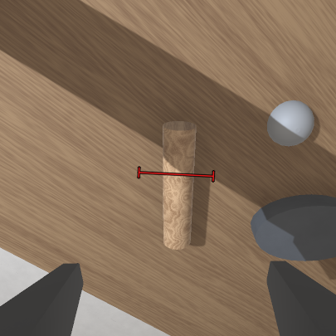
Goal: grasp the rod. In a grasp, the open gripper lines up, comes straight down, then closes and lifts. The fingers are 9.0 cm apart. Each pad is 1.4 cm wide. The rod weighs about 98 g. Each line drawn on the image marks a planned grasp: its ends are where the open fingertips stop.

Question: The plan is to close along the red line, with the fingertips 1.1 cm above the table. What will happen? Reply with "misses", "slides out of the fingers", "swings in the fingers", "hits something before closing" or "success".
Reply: success
